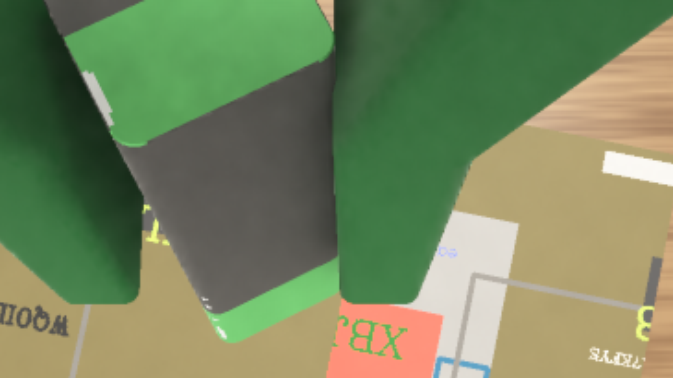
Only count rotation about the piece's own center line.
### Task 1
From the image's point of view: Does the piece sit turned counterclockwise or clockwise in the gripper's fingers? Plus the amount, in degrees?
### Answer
Counterclockwise, 27 degrees
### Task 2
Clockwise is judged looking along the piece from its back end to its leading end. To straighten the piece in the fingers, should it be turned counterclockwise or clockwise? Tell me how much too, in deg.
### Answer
Clockwise, 27 degrees
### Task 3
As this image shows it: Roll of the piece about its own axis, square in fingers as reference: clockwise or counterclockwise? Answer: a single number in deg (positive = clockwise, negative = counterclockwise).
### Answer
-27
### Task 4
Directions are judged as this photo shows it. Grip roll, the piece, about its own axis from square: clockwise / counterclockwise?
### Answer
Counterclockwise
